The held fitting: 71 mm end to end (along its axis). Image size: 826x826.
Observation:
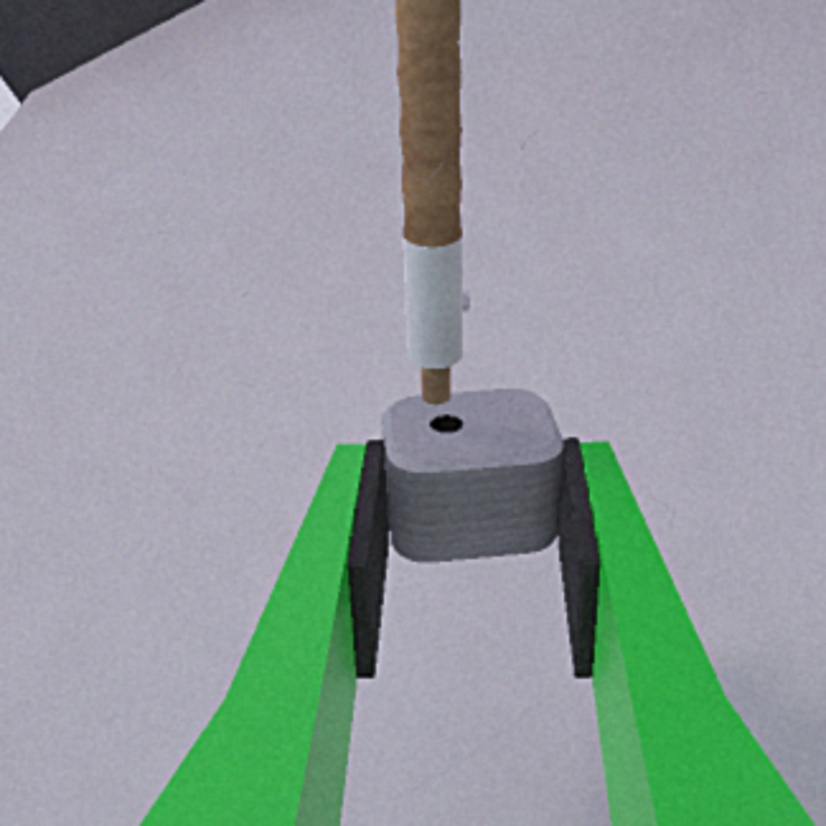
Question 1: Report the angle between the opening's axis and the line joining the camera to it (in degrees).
56°
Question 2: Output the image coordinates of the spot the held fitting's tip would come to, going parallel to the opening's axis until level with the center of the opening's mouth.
(436, 427)
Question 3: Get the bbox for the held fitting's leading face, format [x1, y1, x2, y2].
[421, 388, 451, 405]
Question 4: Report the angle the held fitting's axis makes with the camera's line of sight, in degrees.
57°
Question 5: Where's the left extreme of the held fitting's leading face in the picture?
(421, 397)
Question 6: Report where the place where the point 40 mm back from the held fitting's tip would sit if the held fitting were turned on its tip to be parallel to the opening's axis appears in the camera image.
(431, 84)
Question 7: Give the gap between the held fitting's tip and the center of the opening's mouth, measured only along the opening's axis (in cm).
0.47 cm
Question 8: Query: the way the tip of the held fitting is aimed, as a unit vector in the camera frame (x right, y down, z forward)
[0.01, 0.82, 0.58]
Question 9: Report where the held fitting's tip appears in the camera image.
(436, 397)
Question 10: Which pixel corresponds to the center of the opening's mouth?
(446, 424)
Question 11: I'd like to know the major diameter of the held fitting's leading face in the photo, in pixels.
30 px
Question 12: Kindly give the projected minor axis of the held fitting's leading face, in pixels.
16 px
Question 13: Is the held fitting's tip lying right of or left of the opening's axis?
Left
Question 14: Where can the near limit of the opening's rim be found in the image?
(446, 433)
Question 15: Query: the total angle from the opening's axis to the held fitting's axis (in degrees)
1°
